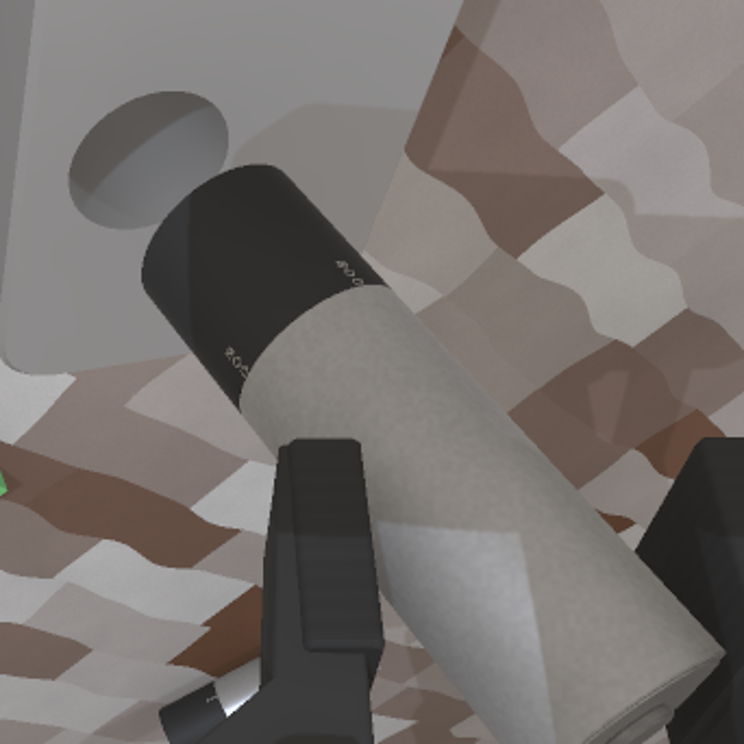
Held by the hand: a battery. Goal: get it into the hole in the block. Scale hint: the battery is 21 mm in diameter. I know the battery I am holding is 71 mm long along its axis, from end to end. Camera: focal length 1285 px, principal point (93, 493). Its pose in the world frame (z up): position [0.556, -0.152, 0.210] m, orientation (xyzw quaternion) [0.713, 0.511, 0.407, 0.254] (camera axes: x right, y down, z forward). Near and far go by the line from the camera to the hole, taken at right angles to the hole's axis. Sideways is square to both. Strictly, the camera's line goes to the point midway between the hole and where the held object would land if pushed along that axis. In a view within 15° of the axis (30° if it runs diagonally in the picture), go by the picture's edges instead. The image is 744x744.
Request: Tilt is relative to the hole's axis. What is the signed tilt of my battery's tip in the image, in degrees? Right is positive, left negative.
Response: -9.3°
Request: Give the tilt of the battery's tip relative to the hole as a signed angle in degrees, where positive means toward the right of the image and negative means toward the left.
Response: -9.3°
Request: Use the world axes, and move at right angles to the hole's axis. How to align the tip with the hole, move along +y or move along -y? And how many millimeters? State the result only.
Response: 2.3 mm -y
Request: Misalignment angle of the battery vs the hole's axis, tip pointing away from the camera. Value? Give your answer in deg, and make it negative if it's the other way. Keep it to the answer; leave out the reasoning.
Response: -6.3
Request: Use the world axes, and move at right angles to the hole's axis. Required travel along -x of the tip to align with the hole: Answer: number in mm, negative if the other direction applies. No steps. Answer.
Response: -2.5
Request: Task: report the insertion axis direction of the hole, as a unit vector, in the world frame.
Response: [0.00, 0.00, -1.00]
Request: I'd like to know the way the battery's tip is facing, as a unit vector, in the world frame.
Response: [-0.06, -0.18, -0.98]
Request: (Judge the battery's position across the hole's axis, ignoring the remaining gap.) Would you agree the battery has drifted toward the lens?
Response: Yes
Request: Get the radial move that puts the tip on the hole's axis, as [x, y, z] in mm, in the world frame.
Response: [2.5, -2.3, 0.0]
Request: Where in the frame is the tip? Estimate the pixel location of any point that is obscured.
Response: (216, 236)
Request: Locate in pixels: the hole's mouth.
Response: (149, 163)
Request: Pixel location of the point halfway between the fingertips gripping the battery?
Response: (500, 506)
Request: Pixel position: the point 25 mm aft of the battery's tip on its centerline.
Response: (342, 384)
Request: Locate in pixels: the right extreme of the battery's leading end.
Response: (289, 180)
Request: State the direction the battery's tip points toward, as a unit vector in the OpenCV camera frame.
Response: [-0.50, -0.73, 0.47]
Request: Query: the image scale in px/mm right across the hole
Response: 8.1
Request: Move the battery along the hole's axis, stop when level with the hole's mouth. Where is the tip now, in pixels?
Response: (164, 142)
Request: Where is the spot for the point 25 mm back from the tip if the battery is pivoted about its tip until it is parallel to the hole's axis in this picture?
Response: (304, 394)
